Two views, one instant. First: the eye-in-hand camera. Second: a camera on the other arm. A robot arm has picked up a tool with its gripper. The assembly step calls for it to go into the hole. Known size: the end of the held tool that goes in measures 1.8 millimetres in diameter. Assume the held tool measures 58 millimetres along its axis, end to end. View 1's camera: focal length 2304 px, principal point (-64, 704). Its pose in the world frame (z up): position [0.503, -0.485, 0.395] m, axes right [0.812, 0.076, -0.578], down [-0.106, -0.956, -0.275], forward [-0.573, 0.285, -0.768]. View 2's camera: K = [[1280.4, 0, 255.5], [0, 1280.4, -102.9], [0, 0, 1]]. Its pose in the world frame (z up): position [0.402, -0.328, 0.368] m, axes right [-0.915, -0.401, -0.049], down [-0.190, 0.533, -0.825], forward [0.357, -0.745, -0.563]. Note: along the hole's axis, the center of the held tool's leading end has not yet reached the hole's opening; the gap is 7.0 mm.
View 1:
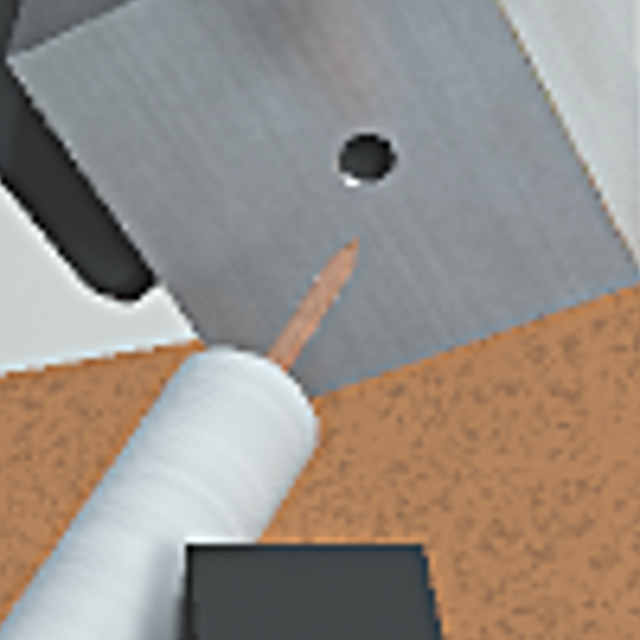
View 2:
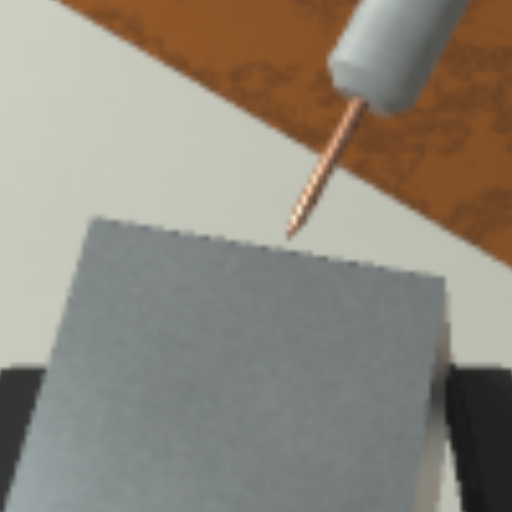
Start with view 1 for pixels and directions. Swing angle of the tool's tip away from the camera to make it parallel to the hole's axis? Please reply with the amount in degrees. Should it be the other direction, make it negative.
3
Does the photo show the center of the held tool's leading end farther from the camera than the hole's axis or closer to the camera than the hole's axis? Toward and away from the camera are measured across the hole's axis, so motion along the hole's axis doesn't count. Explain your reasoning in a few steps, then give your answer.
View 1: tip at (357, 239), hole at (366, 160)
View 2: tip at (287, 239), hole at (262, 302)
Let g be the gap along the axis, d the offset away from view 1's camera, and s the offset to the right in view 1
s ≈ -0.2 mm
In view 1 it looks 5.3 mm out along the axis: 0.59 g + 0.81 d = 5.3
In view 2 it looks 6.6 mm out along the axis: 0.97 g - 0.18 d - 0.16 s = 6.6
Solving: g = 7.0 mm, d = 1.4 mm
Answer: farther
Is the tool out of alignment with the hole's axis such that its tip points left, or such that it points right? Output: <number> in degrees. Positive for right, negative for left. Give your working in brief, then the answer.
Tip at (357, 239)
30 mm back along its center line: (164, 534)
If it were straight, that would be at (329, 551)
The difference has a component of 168.0 px left
At about 16.5 px/mm, that's 168.0 / 16.5 = 10.2 mm
Its rear end leans asin(10.2 / 30) = 20° that way, so its tip points right
Answer: 20
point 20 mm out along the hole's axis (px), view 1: (350, 348)
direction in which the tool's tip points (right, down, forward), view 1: [0.49, -0.71, 0.51]
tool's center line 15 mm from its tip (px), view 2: (355, 111)
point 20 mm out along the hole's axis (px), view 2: (302, 116)
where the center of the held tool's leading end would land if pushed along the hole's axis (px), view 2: (272, 307)
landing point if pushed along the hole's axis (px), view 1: (363, 177)
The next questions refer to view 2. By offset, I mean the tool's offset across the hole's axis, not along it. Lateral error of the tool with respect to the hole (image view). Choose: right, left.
Right
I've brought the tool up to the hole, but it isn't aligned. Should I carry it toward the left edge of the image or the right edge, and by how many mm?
The left edge, 1.1 mm
